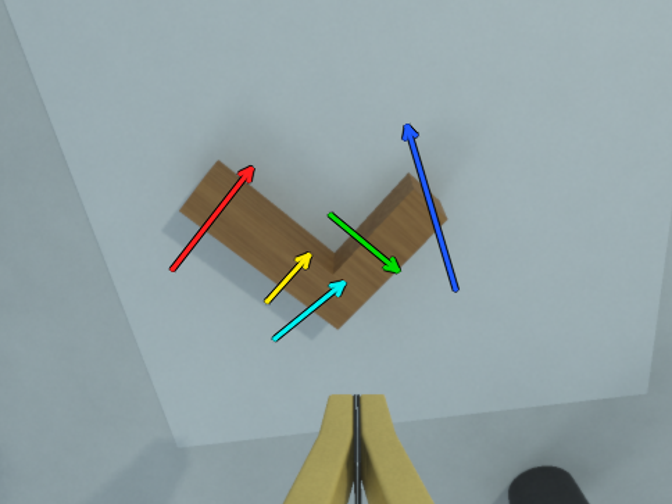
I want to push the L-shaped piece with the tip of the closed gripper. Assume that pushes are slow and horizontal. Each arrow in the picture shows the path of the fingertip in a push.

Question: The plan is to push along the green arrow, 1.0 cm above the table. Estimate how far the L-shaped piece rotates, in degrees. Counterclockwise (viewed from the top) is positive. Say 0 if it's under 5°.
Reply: -22
